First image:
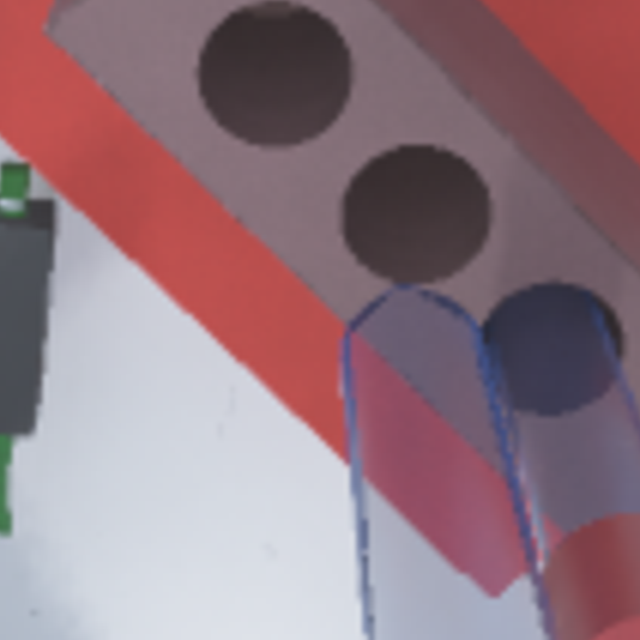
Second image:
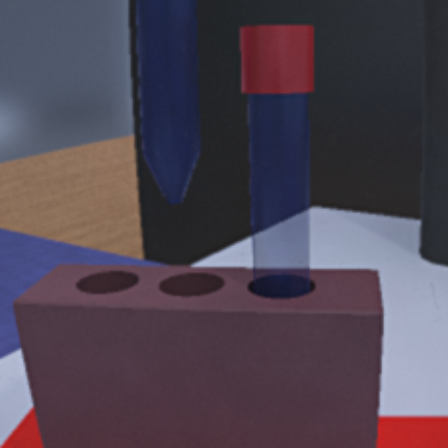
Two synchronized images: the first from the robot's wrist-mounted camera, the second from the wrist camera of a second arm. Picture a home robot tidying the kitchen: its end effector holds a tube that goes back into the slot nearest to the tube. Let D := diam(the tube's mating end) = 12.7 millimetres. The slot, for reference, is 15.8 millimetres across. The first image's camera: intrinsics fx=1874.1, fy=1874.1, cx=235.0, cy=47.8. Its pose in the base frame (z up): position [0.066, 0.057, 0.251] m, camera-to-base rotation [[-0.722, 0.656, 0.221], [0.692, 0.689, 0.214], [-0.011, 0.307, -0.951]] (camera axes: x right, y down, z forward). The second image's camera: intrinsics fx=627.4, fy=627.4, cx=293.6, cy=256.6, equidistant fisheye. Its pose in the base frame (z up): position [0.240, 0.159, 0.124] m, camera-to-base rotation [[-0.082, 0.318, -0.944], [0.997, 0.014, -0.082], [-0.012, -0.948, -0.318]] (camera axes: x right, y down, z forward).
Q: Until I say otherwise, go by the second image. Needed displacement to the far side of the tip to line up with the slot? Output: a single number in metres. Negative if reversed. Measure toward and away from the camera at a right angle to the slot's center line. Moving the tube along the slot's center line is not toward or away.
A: +0.0013

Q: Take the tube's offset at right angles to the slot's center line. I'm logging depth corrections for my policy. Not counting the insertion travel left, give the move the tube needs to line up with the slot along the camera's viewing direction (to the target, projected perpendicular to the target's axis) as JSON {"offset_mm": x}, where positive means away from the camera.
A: {"offset_mm": 1.3}

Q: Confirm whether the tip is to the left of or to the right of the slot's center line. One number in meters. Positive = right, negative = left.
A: -0.0026
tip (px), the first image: (402, 298)
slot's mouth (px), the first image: (416, 215)
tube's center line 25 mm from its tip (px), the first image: (425, 433)
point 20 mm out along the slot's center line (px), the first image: (433, 299)
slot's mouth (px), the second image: (191, 284)
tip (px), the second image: (174, 201)
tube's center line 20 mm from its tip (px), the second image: (169, 111)
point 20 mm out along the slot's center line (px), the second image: (186, 200)
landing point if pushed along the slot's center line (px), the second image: (180, 286)
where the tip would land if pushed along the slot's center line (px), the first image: (388, 213)

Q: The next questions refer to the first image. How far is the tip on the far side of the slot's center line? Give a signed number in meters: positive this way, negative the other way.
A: -0.0008
